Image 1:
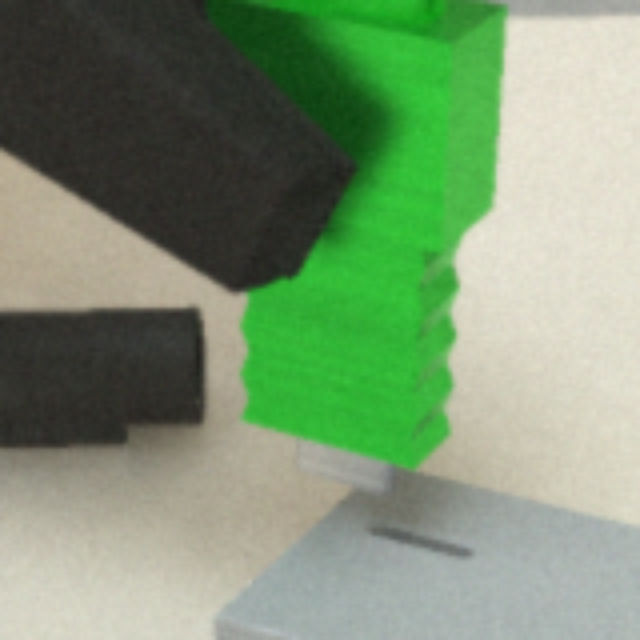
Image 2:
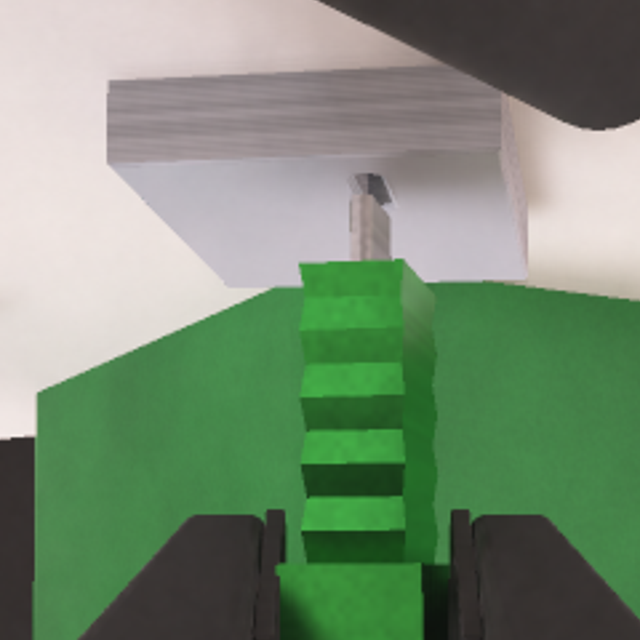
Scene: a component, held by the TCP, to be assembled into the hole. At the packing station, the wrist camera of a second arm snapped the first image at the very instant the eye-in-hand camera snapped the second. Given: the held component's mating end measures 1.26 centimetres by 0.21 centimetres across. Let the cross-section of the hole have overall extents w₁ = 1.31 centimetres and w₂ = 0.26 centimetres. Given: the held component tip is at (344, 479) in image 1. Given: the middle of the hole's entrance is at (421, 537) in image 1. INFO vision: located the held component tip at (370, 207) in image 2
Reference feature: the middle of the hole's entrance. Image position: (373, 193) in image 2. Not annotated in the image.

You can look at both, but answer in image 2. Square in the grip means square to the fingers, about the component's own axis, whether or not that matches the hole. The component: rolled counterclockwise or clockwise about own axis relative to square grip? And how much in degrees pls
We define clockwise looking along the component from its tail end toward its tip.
10 degrees counterclockwise

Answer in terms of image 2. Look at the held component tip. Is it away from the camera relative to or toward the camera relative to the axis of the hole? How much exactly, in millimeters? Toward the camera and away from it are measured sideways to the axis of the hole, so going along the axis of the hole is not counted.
10.6 mm toward

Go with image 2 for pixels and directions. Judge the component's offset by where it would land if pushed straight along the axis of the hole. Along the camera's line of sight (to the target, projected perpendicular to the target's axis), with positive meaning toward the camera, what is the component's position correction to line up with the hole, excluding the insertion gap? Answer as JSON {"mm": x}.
{"mm": -10.6}

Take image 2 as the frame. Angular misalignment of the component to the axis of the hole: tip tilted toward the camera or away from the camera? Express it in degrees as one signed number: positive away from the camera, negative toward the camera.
-3

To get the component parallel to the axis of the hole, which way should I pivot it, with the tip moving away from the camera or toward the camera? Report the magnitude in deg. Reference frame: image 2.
3 degrees away

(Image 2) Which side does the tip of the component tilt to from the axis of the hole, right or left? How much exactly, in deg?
0 degrees

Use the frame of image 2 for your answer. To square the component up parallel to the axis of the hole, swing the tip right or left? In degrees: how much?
0 degrees
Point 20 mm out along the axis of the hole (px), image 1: (419, 378)
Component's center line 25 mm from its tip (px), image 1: (349, 280)
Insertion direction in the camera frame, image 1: [0.02, 0.83, 0.55]
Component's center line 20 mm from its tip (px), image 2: (372, 418)
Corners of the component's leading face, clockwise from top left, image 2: (349, 194), (371, 193), (391, 218), (370, 219)
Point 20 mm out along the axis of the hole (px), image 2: (373, 390)
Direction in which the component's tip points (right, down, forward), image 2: [-0.01, -1.00, -0.01]
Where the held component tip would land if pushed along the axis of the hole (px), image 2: (370, 163)
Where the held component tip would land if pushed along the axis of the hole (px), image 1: (345, 511)

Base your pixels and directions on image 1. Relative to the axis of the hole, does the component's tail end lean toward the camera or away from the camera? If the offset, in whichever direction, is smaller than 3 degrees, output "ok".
ok

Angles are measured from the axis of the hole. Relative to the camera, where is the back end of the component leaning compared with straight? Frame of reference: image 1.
Toward the camera
